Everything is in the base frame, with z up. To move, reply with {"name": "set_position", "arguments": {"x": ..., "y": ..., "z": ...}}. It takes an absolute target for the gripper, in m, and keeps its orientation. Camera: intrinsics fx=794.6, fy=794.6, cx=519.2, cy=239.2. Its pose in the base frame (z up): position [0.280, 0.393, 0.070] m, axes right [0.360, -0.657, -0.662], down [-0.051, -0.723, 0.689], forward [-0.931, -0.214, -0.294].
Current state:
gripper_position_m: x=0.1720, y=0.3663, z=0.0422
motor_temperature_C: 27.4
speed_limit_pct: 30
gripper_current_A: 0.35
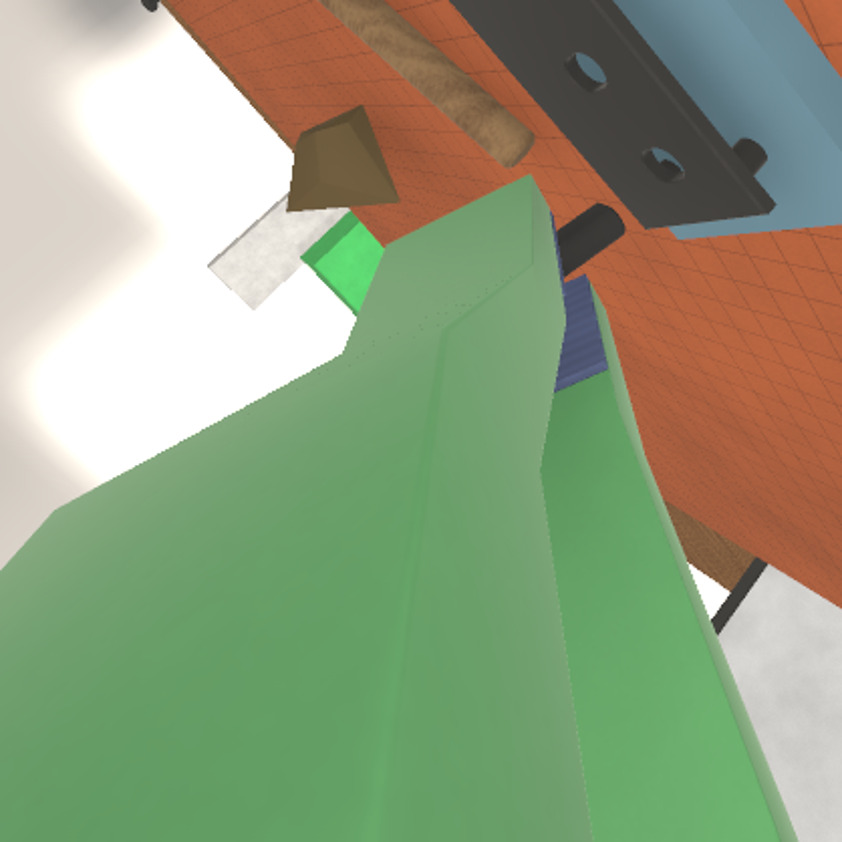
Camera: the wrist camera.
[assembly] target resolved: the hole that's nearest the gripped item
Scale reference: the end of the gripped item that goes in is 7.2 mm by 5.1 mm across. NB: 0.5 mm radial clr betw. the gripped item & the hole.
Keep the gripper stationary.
{"name": "set_position", "arguments": {"x": 0.1720, "y": 0.3663, "z": 0.0422}}

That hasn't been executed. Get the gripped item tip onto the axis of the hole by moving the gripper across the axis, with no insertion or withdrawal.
{"name": "set_position", "arguments": {"x": 0.1730, "y": 0.3663, "z": 0.0422}}
